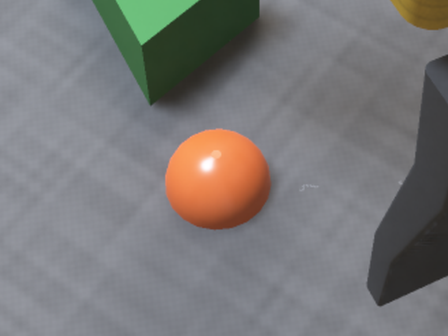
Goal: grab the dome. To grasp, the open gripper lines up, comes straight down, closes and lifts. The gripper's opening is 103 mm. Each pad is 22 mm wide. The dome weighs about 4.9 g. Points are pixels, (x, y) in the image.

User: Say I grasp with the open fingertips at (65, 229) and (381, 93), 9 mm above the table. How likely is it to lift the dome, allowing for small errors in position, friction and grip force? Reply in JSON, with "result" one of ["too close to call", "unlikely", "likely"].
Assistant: {"result": "too close to call"}
